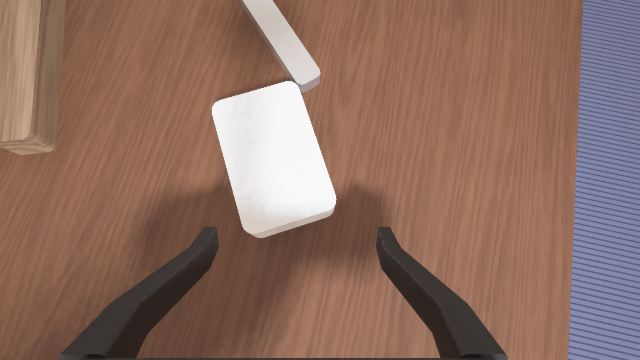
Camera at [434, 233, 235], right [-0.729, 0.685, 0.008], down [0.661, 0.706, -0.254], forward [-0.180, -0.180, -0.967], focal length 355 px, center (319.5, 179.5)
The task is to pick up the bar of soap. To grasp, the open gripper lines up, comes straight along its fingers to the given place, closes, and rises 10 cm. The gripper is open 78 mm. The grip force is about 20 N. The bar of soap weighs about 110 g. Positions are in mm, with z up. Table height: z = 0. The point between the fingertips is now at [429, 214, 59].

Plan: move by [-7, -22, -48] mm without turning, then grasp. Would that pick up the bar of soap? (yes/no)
yes

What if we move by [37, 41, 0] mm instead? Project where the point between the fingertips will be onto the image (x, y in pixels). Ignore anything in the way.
[298, 359]

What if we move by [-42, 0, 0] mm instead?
[358, 180]
